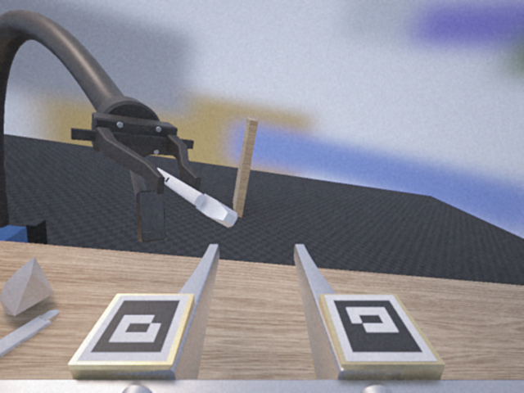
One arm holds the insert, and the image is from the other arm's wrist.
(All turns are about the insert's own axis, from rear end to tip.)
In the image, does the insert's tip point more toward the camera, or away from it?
toward
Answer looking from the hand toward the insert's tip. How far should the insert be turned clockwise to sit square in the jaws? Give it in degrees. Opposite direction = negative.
30
